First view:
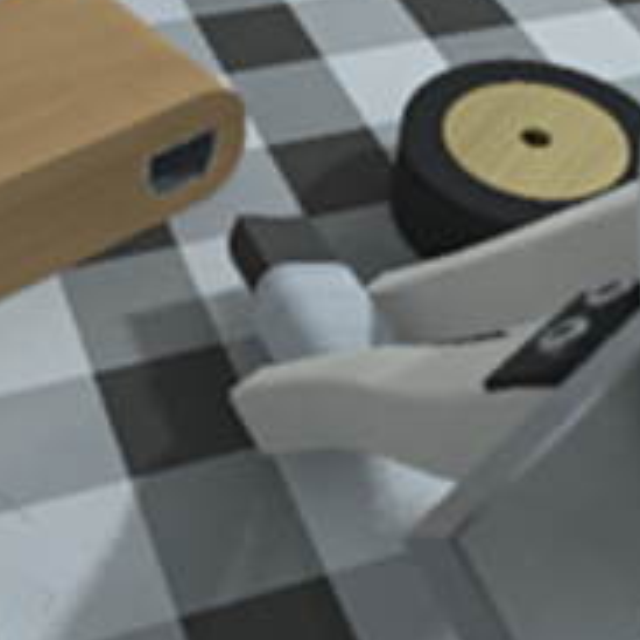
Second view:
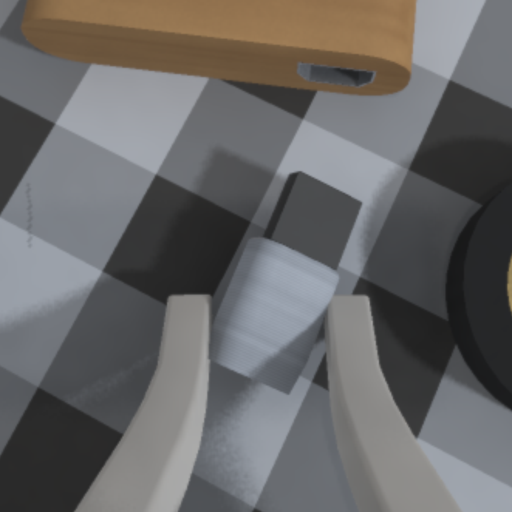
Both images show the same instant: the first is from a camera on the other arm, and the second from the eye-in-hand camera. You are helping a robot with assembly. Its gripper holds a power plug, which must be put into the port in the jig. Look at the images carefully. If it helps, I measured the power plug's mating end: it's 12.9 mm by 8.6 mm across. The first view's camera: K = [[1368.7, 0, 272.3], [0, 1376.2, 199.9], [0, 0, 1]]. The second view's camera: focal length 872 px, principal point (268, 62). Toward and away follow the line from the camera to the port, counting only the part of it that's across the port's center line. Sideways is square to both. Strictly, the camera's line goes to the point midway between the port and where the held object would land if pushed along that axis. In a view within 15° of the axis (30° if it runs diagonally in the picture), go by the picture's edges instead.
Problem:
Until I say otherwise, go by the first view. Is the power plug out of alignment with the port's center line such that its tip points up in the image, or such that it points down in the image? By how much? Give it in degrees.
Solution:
Up, 12 deg

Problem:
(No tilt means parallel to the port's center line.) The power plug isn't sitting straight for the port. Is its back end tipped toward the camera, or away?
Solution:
Toward

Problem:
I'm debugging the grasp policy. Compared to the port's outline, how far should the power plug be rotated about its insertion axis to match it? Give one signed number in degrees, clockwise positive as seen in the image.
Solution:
-20°

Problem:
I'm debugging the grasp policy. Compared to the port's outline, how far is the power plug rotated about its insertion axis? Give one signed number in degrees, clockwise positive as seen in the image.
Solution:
20°
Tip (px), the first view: (263, 236)
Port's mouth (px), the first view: (181, 164)
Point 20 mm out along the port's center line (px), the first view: (258, 231)
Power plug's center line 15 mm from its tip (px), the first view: (304, 300)
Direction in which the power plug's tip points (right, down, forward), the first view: [-0.41, -0.61, 0.68]
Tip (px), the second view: (322, 187)
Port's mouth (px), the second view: (335, 75)
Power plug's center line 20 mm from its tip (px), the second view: (279, 293)
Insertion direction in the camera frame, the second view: [0.12, -0.94, 0.33]
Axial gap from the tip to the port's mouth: 21 mm
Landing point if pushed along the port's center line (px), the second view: (334, 75)
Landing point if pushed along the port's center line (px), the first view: (180, 165)
